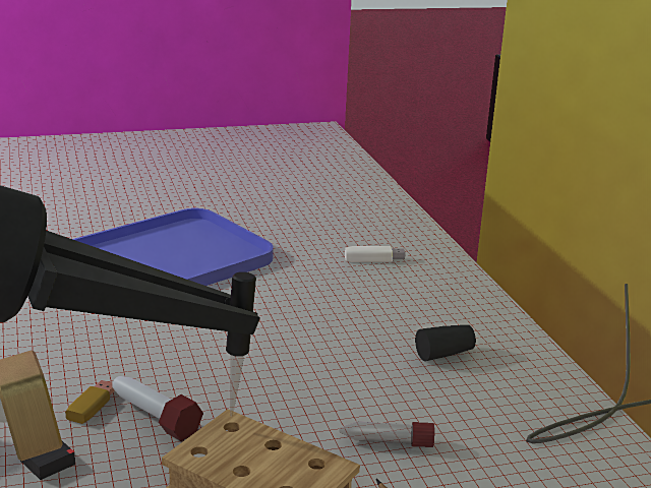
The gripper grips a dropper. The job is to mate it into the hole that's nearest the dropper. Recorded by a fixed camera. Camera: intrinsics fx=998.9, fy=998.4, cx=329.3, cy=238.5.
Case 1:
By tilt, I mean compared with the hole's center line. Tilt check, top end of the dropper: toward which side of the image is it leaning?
Right
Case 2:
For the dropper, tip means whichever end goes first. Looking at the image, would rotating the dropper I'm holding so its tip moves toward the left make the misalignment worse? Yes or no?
Yes
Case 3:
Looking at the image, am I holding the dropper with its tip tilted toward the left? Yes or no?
Yes
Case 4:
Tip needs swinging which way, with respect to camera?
Away from the camera.
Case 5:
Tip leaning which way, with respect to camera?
Toward the camera.
